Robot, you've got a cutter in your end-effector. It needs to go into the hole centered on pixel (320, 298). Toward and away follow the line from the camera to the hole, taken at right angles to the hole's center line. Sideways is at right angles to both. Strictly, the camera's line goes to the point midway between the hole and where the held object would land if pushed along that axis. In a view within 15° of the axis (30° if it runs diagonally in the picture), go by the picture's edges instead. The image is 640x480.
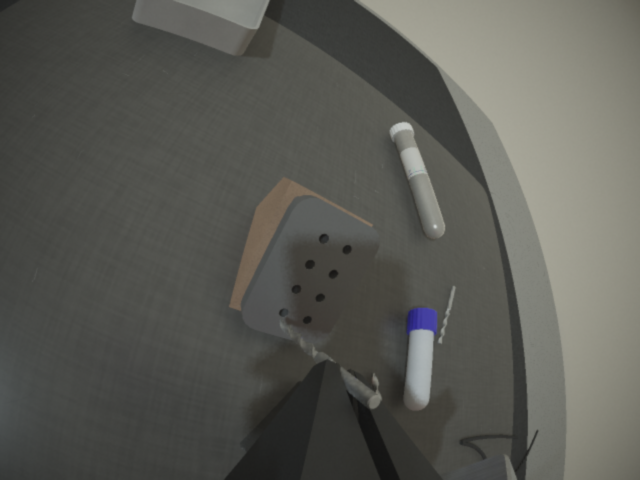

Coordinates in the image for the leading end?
[281, 323]
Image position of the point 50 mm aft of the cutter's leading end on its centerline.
[347, 381]
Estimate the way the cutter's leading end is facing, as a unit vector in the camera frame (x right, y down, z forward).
[-0.45, -0.06, 0.89]
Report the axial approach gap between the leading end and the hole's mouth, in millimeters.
8.0 mm
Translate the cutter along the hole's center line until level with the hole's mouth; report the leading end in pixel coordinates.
[277, 312]
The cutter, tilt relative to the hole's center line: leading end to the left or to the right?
Left
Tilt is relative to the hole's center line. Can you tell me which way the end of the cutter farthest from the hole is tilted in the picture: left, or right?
Right
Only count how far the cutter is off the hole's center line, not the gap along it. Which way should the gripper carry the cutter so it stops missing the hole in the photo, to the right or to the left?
It should carry it to the right.
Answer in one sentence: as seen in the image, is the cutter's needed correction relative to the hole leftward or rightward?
Its needed correction is rightward.
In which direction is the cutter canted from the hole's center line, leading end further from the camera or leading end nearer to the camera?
Further
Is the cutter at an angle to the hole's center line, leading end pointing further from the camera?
Yes
